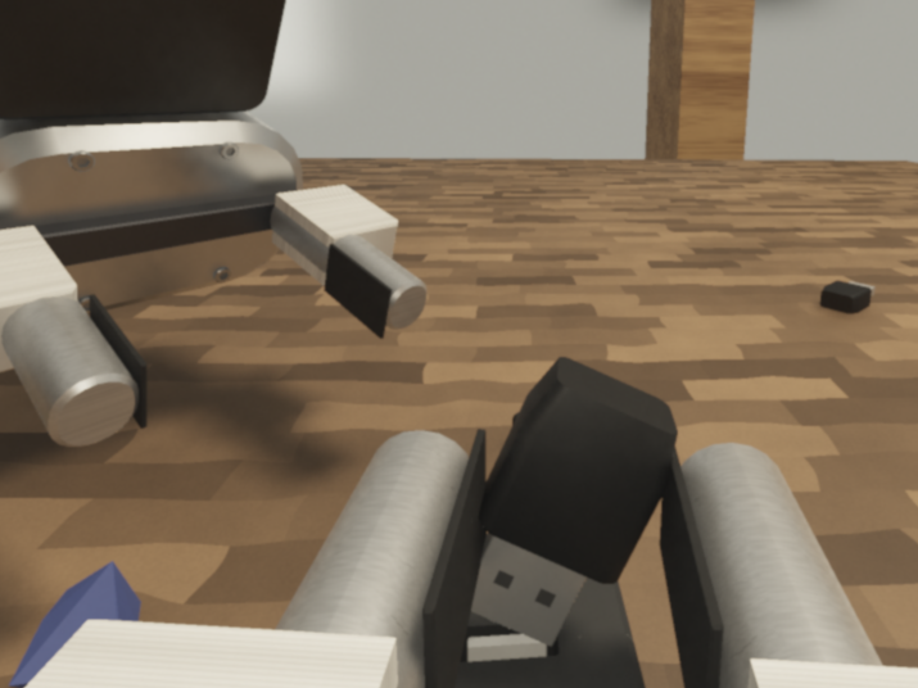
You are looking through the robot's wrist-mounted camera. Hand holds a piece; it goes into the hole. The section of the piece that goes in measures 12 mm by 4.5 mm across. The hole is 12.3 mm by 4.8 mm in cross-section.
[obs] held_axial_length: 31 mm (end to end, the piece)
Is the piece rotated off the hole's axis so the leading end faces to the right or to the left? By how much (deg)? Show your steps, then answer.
Leading end at (507, 612)
30 mm back along its center line: (612, 400)
If it were straight, that would be at (506, 382)
The difference has a component of 106.8 px to the right
At about 8.86 px/mm, that's 106.8 / 8.86 = 12.1 mm
Its top leans asin(12.1 / 30) = 24° that way, so its leading end points to the left
=> left, 24°
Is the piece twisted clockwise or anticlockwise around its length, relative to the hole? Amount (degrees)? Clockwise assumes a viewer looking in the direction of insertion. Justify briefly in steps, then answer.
Across its leading end, its midline runs from (461, 592) to (552, 632)
Matched to the hole, that would run from (460, 598) to (552, 626)
So it's rolled about 8° clockwise
=> clockwise, 8°
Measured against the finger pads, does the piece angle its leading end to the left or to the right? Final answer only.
left
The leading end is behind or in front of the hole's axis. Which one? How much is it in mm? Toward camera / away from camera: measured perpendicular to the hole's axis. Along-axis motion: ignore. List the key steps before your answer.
Leading end at (507, 612), hole at (507, 640)
Gap along the axis ≈ 3.9 mm
Pushed straight in, it lands at (507, 640)
Its miss has a component of 0.6 px away from the viewer
Scale that way ≈ 7.26 px/mm
Offset = 0.6 / 7.26 = 0.1 mm
=> behind, 0.1 mm
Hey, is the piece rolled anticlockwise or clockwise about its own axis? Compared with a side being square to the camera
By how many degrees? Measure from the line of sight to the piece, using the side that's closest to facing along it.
anticlockwise, 14°
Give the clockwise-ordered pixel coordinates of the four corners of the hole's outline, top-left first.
(457, 627), (555, 620), (559, 655), (455, 662)
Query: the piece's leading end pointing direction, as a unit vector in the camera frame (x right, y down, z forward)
[-0.41, 0.90, 0.15]
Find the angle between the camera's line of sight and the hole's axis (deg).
44°
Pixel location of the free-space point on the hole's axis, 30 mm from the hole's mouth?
(506, 414)
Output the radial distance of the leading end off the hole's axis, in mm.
0.1 mm
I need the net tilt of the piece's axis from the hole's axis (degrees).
24°
